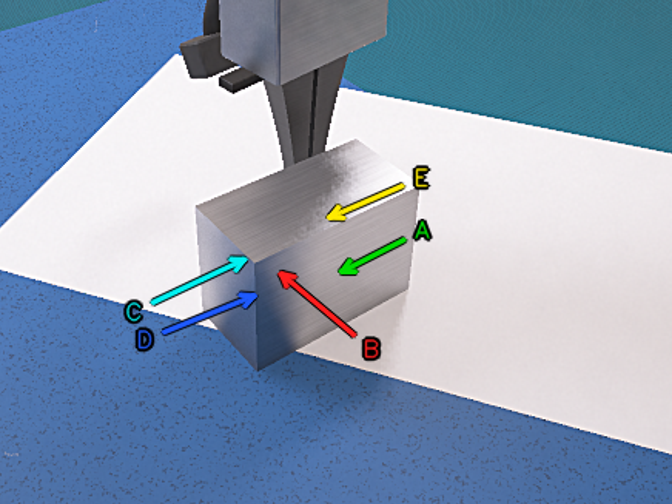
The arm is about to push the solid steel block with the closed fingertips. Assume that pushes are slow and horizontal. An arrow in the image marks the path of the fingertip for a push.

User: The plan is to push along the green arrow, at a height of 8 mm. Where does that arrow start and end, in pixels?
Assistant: From (403, 239) to (341, 271)

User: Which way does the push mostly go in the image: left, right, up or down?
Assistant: left

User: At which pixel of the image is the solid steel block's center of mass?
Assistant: (308, 250)

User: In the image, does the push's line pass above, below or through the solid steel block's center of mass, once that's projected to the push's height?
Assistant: Through it

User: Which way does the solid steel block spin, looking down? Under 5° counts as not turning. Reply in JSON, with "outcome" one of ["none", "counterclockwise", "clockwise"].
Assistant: {"outcome": "none"}
